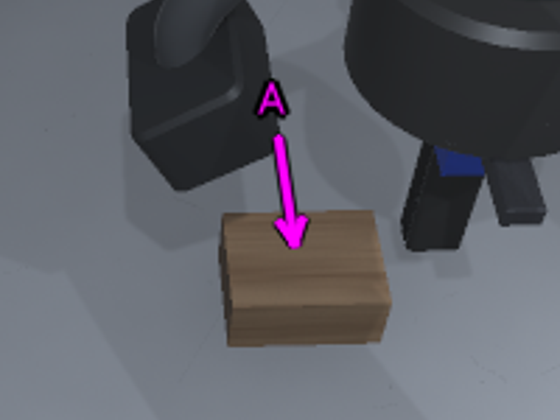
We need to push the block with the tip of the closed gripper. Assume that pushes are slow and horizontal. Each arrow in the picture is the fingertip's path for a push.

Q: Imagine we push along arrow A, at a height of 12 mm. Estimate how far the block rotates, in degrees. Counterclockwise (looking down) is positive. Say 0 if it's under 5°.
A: 0
